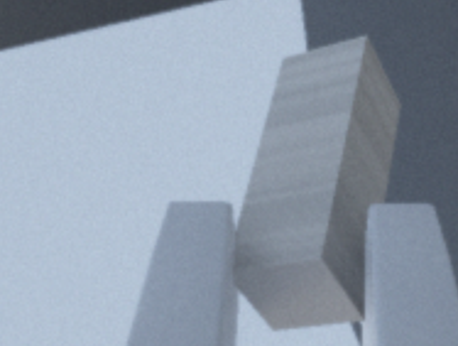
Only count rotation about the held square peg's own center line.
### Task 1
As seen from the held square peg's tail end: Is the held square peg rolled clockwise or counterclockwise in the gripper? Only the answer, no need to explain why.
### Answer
Counterclockwise

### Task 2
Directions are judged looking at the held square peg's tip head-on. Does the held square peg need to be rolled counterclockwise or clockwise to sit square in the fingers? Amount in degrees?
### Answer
Counterclockwise, 26.5°

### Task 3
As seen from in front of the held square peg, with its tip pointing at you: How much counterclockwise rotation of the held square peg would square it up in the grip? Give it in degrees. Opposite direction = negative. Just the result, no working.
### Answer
26.5

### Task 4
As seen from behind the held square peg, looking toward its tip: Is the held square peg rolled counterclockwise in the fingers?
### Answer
Yes

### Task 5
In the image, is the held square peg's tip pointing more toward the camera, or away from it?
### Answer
Away
